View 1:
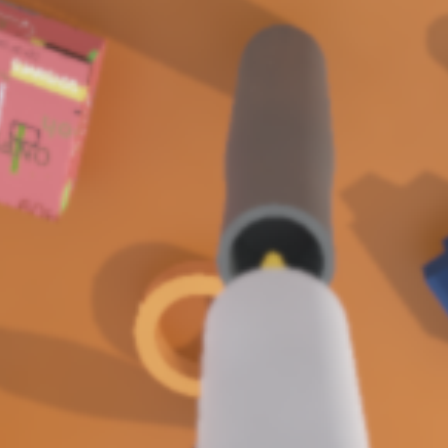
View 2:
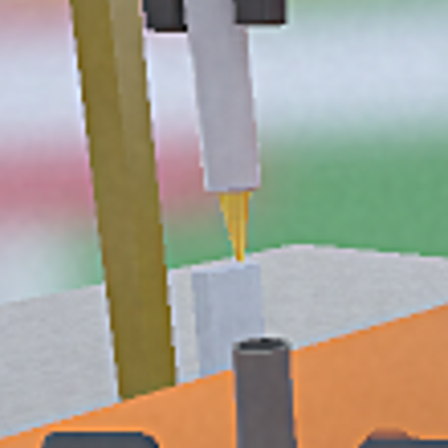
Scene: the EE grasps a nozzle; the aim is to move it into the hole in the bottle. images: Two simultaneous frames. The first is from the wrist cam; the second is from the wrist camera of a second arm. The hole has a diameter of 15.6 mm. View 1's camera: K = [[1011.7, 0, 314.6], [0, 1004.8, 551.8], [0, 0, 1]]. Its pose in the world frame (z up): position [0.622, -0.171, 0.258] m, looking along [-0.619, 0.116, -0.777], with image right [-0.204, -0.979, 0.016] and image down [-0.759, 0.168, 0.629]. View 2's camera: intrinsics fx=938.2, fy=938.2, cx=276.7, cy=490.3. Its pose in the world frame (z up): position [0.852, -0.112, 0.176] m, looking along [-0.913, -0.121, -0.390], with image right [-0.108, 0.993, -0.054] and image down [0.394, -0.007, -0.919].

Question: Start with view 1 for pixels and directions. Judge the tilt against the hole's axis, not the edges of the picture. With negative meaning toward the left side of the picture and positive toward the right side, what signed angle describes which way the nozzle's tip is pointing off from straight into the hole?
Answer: -2°
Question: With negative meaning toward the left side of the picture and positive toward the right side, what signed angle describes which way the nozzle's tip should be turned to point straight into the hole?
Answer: +2°
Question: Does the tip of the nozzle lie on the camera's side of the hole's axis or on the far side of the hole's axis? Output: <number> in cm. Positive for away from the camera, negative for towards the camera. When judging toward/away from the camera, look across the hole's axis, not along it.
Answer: -1.2
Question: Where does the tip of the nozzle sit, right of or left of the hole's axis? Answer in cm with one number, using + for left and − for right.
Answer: 0.1
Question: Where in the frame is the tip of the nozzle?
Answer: [272, 260]
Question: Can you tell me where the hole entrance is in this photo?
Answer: [276, 263]
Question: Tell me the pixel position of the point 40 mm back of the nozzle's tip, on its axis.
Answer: [280, 418]
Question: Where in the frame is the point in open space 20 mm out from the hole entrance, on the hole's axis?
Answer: [274, 318]
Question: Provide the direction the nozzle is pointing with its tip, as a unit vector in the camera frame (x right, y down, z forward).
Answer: [-0.05, -0.63, 0.78]
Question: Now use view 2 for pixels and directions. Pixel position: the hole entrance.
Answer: [260, 344]
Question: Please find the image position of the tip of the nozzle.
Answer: [241, 262]
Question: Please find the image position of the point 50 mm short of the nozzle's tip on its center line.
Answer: [222, 81]
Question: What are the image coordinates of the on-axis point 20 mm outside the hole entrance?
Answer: [257, 282]
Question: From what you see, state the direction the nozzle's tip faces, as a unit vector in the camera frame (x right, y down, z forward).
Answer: [0.09, 0.92, 0.38]
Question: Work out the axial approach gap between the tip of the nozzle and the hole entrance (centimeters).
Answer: 2.8 cm
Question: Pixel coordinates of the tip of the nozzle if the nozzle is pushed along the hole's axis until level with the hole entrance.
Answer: [247, 354]
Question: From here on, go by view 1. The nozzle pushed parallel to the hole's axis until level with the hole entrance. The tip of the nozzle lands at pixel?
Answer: [275, 186]
